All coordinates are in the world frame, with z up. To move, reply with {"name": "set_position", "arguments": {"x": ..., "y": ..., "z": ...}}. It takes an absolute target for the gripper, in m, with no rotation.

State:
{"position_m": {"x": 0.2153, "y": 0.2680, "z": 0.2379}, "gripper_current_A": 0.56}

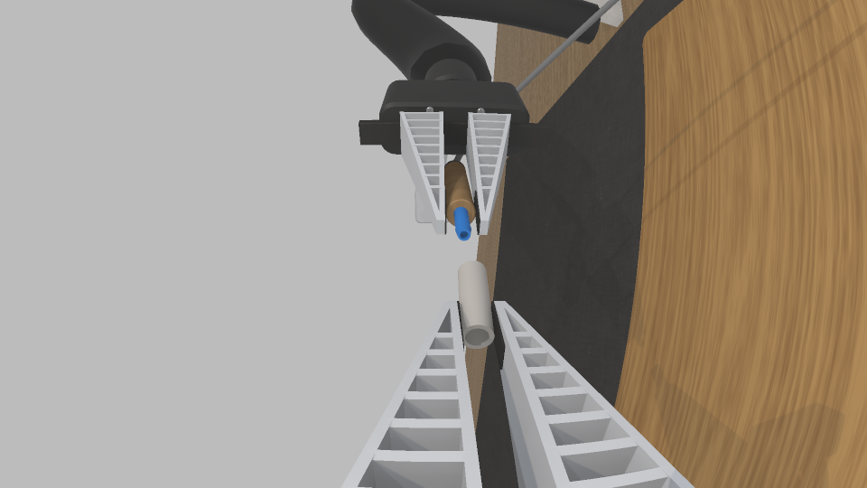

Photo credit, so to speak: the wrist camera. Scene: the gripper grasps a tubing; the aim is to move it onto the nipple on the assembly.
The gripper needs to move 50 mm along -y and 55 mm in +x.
{"name": "set_position", "arguments": {"x": 0.2703, "y": 0.2180, "z": 0.2379}}
